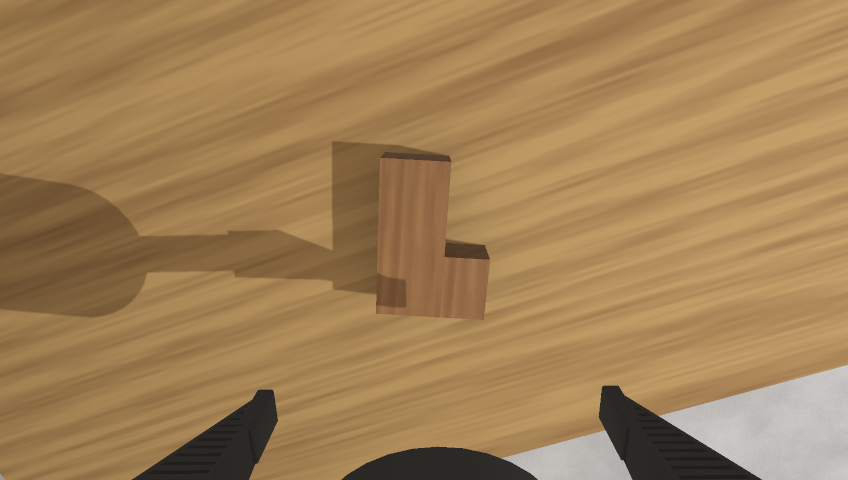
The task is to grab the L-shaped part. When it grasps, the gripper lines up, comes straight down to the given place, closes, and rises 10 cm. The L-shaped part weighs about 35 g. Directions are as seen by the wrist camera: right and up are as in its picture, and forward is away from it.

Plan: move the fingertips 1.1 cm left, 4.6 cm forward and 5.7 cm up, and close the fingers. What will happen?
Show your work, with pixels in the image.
Open fingertips: (284, 237) and (533, 232)
Their height above the table: 2.4 cm
Way in: clear.
Between the pads: nothing. They close 0.3 cm short of it.
Answer: The fingers miss it, and close on air.

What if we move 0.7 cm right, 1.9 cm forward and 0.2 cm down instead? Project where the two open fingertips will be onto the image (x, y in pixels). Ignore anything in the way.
(311, 391) and (600, 388)

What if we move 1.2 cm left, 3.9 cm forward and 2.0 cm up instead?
(277, 323) and (535, 319)

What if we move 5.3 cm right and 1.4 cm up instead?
(433, 363) and (758, 359)
